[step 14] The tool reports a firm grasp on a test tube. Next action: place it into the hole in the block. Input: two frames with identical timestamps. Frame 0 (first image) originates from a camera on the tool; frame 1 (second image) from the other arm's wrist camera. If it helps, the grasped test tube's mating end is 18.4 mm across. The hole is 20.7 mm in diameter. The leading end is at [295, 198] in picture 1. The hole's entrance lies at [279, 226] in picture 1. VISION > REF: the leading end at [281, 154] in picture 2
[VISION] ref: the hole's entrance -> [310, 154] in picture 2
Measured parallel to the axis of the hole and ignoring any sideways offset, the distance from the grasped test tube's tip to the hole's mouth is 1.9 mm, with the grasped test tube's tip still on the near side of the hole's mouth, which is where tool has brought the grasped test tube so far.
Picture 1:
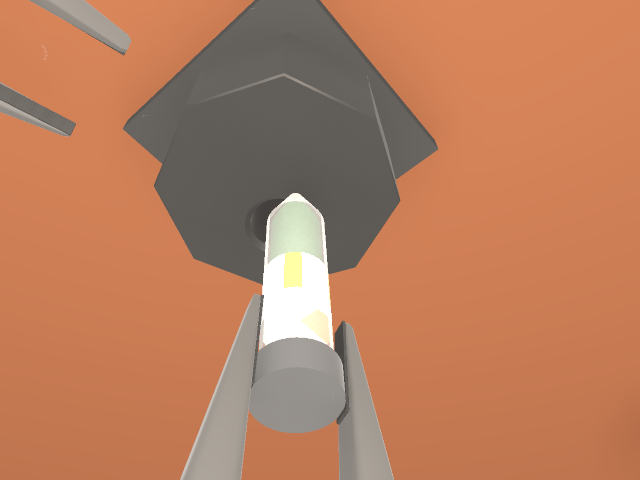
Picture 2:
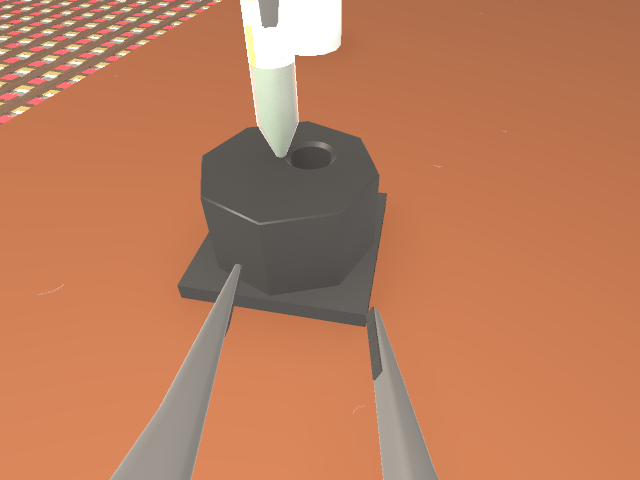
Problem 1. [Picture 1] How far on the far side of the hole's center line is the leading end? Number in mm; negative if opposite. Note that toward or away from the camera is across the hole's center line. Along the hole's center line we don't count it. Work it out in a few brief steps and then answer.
Picture 1: leading end at [295, 198], hole at [279, 226]
Picture 2: leading end at [281, 154], hole at [310, 154]
Let g be the gap along the axis, d the offset away from picture 1's camera, and s the offset to the right in picture 1
s ≈ 5.0 mm
In picture 1 it looks -9.8 mm out along the axis: 0.55 g + 0.83 d - 0.02 s = -9.8
In picture 2 it looks 0.4 mm out along the axis: 0.85 g + 0.27 d + 0.45 s = 0.4
Solving: g = 1.9 mm, d = -13.0 mm
So: -13.0

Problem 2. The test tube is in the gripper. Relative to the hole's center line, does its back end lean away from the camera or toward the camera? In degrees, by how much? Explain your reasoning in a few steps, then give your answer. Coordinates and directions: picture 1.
If it were straight, the test tube would be seen about 31° from end-on
It's seen about 31° from end-on
Its back end leans 31 - 31 = 0°
So: 0°

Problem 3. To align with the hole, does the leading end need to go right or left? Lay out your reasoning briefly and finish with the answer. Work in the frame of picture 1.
Leading end at [295, 198], hole at [279, 226]
Gap along the axis ≈ 1.9 mm
Pushed straight in, it lands at [295, 195]
Its miss has a component of 14.4 px right
Scale that way ≈ 2.88 px/mm
Offset = 14.4 / 2.88 = 5.0 mm
So: Left
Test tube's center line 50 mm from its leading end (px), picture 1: [296, 293]
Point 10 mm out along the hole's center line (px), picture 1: [278, 242]
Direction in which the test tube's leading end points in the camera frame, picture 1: [-0.04, -0.57, 0.82]
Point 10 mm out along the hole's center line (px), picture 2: [309, 135]
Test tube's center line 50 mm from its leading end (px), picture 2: [270, 42]
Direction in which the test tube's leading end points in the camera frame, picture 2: [0.03, 0.75, 0.66]
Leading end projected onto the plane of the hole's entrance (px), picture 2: [281, 158]

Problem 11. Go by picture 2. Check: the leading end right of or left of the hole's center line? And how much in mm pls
Left, 13.7 mm
